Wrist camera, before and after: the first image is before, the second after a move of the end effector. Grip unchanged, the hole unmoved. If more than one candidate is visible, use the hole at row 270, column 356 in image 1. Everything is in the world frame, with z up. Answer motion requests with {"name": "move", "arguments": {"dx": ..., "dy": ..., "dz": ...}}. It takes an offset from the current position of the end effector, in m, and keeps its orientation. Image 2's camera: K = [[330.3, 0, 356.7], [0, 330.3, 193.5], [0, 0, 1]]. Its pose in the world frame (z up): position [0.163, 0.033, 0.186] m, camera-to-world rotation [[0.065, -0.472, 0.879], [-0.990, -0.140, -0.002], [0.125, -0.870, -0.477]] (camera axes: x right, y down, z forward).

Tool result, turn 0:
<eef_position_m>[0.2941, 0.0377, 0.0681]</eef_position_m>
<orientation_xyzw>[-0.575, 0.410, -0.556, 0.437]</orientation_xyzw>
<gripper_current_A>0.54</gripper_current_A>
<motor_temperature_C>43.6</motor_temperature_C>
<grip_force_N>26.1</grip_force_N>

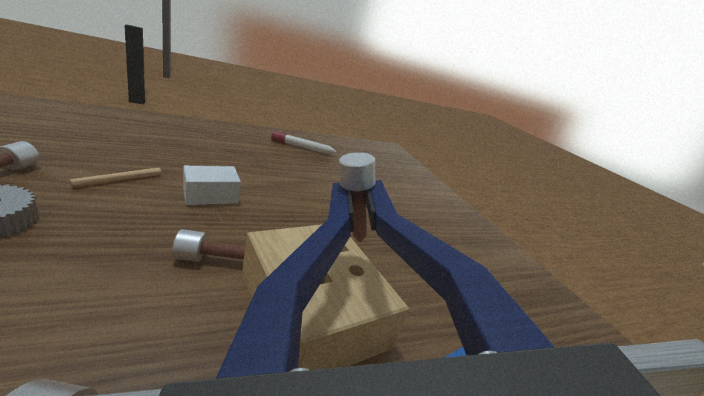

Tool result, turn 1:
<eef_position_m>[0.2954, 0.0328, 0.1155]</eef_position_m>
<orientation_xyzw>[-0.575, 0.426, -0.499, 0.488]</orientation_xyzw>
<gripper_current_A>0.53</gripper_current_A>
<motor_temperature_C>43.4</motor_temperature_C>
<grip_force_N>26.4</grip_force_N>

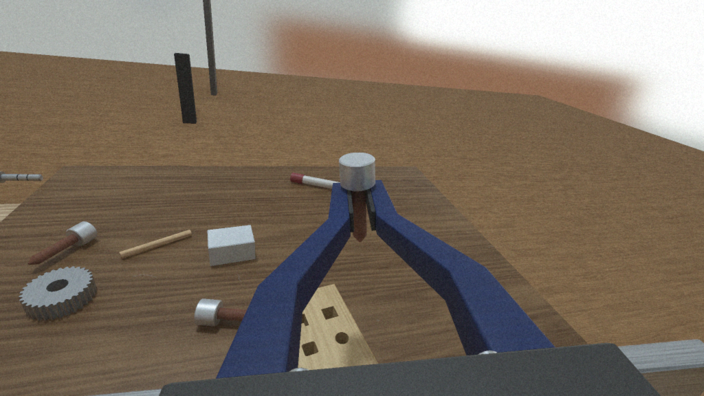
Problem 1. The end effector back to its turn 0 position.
{"name": "move", "arguments": {"dx": -0.0013, "dy": 0.0049, "dz": -0.0474}}
